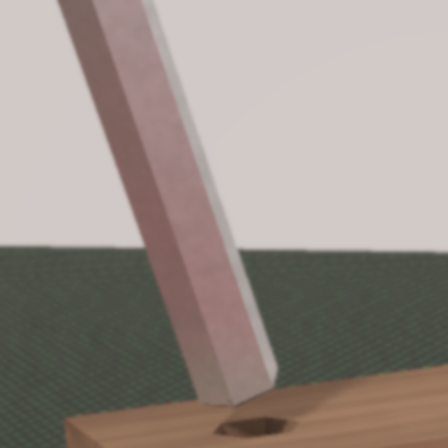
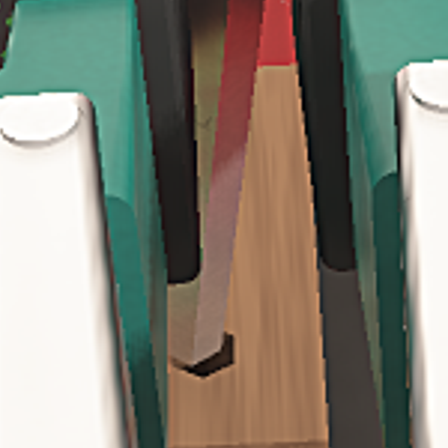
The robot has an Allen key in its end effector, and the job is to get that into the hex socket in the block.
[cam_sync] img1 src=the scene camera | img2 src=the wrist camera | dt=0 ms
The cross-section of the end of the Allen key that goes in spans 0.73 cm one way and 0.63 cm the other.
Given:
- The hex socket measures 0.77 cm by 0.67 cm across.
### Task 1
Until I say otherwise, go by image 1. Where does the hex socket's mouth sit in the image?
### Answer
(255, 427)

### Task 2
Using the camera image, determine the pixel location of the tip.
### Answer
(240, 390)

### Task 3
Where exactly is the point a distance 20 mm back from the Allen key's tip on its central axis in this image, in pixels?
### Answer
(165, 173)

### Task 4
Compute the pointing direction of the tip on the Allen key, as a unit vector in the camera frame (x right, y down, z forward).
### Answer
[0.26, 0.87, 0.42]

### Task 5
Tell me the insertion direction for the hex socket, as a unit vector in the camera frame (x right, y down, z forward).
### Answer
[0.05, 0.98, 0.20]

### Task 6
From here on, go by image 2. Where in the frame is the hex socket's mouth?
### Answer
(203, 350)

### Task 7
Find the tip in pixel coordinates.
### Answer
(190, 336)

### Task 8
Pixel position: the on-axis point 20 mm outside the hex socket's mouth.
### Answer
(187, 211)

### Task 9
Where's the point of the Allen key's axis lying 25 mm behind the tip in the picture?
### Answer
(202, 216)

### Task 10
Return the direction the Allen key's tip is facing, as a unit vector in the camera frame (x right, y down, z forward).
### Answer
[-0.02, 0.62, 0.78]

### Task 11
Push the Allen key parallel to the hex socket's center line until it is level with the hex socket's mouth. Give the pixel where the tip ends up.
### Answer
(192, 356)

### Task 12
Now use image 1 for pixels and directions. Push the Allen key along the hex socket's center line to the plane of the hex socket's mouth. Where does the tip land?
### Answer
(243, 426)

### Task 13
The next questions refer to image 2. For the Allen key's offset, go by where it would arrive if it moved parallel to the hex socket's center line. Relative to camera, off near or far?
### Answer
Near

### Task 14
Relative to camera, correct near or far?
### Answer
Far

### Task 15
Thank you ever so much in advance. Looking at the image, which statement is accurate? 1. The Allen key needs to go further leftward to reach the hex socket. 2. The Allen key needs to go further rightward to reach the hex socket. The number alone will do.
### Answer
2

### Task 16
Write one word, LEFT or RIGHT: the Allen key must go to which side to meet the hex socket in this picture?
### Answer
RIGHT

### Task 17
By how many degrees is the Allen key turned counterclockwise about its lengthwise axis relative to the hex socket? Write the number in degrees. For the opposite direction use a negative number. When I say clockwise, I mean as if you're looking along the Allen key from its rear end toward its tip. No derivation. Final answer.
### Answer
2

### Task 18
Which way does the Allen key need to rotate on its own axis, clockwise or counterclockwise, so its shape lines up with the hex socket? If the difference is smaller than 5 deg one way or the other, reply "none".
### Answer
none

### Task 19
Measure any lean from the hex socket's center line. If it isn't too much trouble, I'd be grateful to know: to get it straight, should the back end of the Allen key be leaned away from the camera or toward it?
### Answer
Away

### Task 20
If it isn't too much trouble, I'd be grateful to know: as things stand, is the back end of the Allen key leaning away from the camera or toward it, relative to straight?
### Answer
Toward

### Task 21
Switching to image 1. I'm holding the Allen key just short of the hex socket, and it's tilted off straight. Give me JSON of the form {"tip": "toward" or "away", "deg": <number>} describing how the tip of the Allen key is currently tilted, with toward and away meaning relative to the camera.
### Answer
{"tip": "away", "deg": 12}

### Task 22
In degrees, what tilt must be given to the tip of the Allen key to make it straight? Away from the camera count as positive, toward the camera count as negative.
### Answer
-12°
